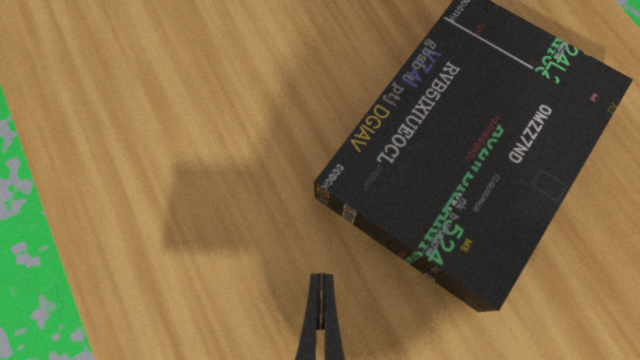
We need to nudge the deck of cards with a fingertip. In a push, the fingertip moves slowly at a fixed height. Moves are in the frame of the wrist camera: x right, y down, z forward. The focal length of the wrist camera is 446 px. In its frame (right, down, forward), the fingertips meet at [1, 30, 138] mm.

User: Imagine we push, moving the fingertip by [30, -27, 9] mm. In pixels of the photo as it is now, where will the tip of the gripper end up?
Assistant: [411, 191]

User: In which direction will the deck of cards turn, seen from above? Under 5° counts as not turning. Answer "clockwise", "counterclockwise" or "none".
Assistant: none

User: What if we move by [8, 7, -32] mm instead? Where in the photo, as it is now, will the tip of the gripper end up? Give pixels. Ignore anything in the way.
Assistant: [357, 336]

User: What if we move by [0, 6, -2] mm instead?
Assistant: [321, 300]

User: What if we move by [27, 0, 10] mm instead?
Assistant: [403, 271]

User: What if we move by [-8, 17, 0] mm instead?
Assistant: [297, 331]

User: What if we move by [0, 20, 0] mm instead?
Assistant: [321, 343]

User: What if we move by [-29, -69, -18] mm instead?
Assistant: [214, 34]
